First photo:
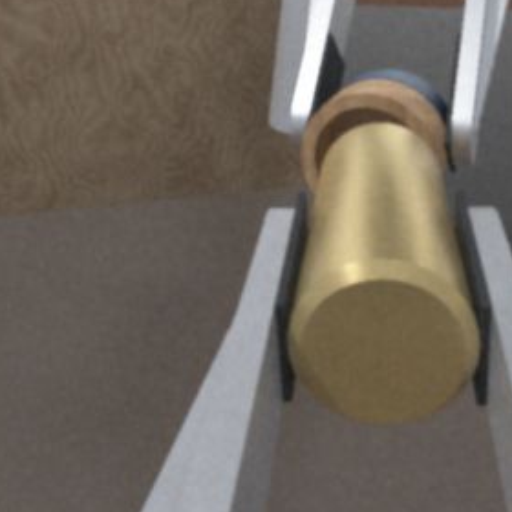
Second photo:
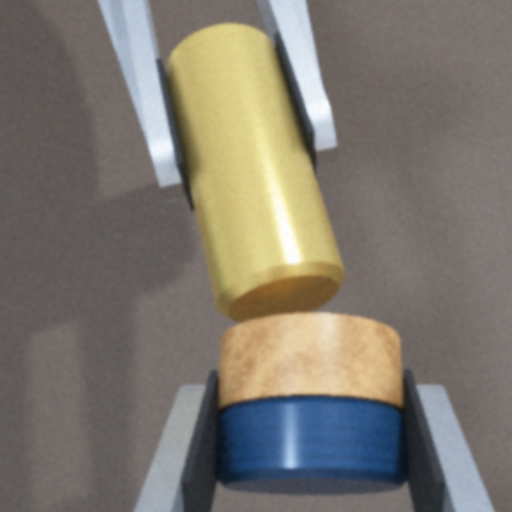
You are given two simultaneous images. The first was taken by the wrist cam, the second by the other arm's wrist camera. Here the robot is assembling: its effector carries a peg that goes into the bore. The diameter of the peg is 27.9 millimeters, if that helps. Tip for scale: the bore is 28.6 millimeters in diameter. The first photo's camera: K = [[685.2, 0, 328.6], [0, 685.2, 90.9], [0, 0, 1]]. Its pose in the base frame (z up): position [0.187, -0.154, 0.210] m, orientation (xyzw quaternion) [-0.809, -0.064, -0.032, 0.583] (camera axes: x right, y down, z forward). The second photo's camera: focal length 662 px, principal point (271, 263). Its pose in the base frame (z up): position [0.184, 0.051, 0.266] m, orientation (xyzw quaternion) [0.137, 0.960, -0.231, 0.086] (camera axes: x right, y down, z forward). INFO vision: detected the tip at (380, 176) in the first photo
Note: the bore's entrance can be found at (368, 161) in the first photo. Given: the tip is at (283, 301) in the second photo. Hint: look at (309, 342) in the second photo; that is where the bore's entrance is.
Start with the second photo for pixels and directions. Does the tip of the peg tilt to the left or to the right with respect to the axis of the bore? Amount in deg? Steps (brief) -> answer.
Tip at (283, 301)
50 mm back along its center line: (234, 113)
If it were straight, that would be at (284, 105)
The difference has a component of 50.0 px to the left
At about 4.17 px/mm, that's 50.0 / 4.17 = 12.0 mm
Its back end leans asin(12.0 / 50) = 14° that way, so its tip points to the right
Final answer: right, 14°

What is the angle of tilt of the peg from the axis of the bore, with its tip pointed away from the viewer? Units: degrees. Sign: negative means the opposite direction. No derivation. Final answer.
-1

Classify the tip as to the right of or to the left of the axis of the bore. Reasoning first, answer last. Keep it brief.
Tip at (283, 301), bore at (309, 342)
Gap along the axis ≈ 9.0 mm
Pushed straight in, it lands at (283, 343)
Its miss has a component of 26.2 px to the left
Scale that way ≈ 4.94 px/mm
Offset = 26.2 / 4.94 = 5.3 mm
Final answer: left
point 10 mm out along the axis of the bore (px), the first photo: (357, 176)
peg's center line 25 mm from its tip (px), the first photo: (380, 223)
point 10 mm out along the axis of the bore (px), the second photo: (308, 296)
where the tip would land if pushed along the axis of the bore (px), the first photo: (388, 163)
